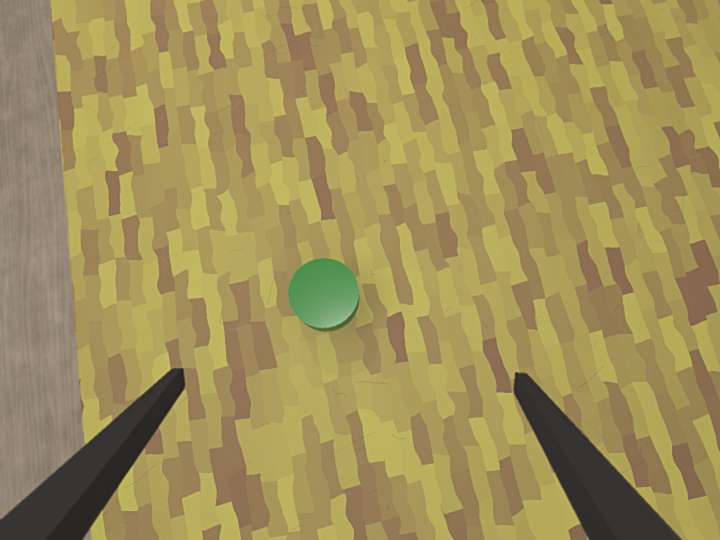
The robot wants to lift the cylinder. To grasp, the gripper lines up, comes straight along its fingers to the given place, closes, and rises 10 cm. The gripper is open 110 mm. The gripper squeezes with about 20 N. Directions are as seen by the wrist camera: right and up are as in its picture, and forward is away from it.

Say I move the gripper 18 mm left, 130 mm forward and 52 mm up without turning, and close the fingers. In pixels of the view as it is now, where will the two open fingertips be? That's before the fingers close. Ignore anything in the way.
[231, 243] and [414, 245]

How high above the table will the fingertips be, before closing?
29 mm

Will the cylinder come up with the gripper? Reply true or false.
false

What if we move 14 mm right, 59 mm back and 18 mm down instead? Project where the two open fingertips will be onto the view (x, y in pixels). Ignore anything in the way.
[150, 517] and [668, 527]

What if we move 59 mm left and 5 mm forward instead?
[18, 373] and [336, 377]

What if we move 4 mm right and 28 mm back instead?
[163, 398] and [561, 404]

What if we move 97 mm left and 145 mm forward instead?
[113, 326] and [287, 328]
